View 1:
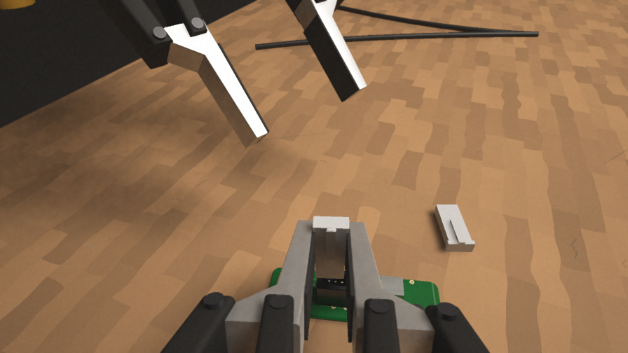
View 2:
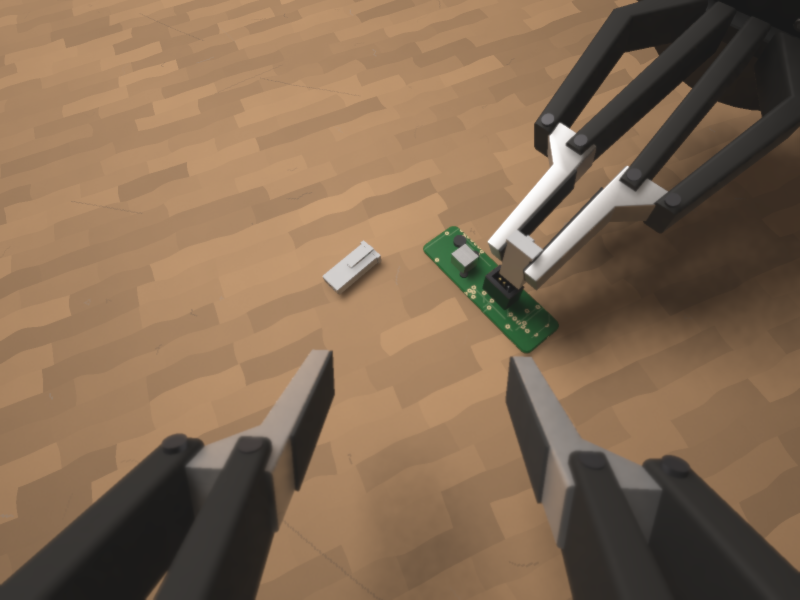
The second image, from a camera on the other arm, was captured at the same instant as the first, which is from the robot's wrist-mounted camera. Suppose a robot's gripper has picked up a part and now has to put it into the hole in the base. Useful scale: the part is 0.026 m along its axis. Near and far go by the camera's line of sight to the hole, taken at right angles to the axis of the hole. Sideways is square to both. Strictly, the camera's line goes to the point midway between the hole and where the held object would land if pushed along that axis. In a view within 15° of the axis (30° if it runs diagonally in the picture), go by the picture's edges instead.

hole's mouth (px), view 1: (335, 279)
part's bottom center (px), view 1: (329, 273)
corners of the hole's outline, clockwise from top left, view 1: (322, 272), (350, 274), (349, 286), (321, 283)
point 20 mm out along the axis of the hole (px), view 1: (337, 245)
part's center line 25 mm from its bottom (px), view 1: (331, 225)
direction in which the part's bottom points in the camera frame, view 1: [0.01, 0.80, 0.60]
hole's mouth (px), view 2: (504, 281)
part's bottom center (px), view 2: (512, 277)
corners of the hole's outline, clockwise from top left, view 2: (491, 276), (500, 269), (518, 286), (509, 293)
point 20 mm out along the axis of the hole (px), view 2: (513, 256)
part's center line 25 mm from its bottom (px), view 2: (523, 246)
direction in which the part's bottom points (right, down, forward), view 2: [0.08, 0.41, 0.91]
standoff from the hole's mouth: 5 mm
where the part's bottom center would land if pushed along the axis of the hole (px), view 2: (510, 283)
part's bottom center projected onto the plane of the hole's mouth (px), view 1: (329, 281)

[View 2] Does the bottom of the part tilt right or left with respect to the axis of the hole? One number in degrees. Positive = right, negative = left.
1

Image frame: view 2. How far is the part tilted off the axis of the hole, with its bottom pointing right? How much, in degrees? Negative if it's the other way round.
1

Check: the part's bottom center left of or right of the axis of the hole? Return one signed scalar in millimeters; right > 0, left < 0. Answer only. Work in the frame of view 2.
3

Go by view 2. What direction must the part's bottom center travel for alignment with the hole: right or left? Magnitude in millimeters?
left, 3 mm

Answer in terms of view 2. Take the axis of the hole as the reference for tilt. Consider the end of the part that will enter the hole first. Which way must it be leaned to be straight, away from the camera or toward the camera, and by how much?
Toward the camera, 2°

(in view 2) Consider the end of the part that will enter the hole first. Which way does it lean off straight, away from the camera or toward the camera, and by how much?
Away from the camera, 2°

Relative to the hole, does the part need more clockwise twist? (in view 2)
Yes.

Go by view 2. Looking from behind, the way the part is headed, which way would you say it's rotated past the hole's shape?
Counterclockwise.
